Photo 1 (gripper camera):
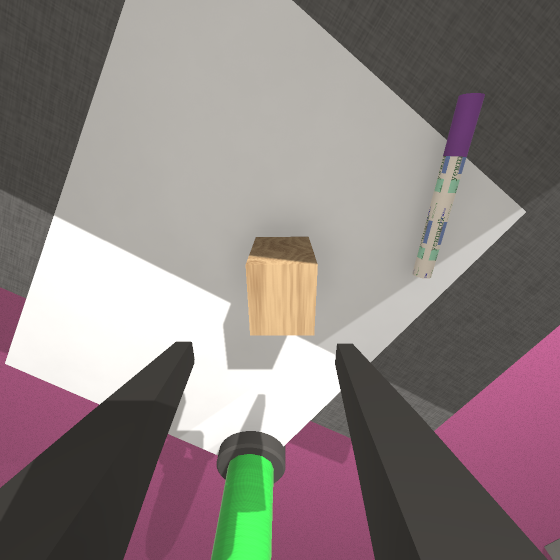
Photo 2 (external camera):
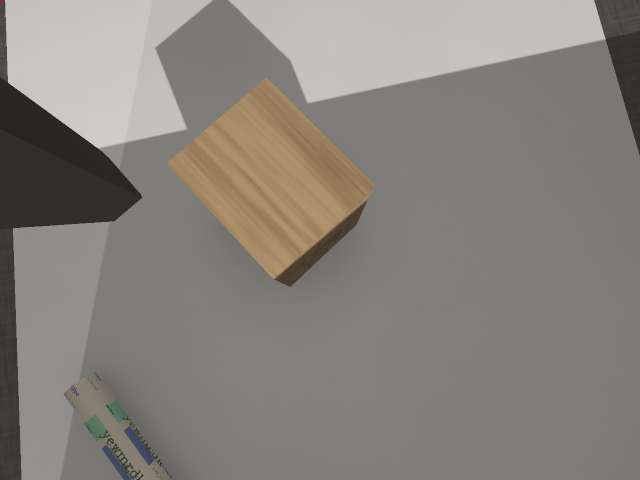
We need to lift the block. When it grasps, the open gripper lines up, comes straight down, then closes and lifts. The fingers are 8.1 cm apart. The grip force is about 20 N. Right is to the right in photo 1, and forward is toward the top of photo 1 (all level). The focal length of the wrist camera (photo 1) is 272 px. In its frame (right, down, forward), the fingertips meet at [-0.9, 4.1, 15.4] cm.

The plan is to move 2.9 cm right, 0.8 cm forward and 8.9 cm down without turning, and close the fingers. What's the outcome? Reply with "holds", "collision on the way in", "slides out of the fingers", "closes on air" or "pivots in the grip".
collision on the way in
